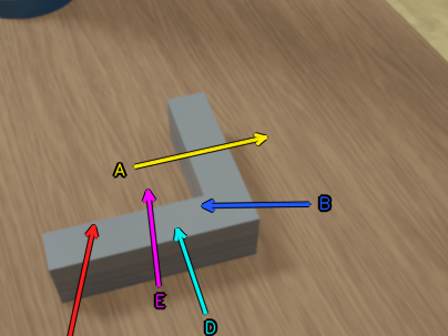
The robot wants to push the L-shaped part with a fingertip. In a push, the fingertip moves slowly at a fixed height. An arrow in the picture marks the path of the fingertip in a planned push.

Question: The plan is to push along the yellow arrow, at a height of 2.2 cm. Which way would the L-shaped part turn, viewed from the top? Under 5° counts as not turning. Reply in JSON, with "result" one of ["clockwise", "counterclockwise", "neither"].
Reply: {"result": "clockwise"}
